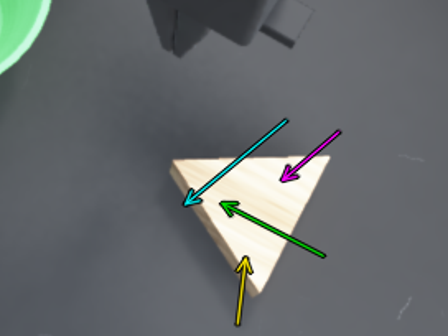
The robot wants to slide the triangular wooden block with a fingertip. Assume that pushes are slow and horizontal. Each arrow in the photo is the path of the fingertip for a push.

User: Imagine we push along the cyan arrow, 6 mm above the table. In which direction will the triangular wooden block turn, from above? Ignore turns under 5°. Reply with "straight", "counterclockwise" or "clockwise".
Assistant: counterclockwise
